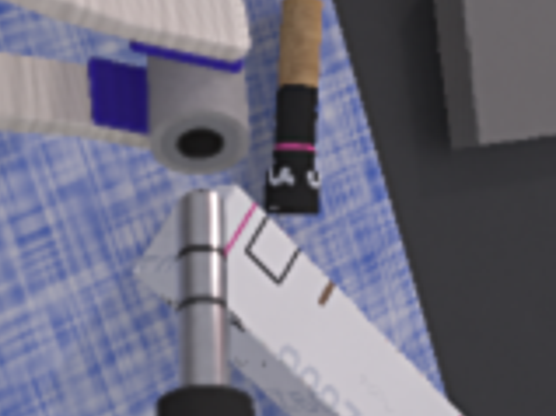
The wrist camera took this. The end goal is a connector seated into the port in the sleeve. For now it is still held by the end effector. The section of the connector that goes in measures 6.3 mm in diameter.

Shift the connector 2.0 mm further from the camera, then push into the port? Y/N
No. Tilt the connector's back end 3.3° nearer to the camera, pivoting on its tip. Then make that move, and push it straight in.
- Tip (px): [200, 199]
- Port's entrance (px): [200, 143]
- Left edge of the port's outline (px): [175, 145]
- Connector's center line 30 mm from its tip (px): [204, 405]
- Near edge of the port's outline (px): [199, 127]
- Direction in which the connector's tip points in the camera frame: [-0.03, -0.88, 0.48]
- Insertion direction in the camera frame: [-0.06, -0.85, 0.53]
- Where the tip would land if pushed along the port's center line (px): [196, 134]
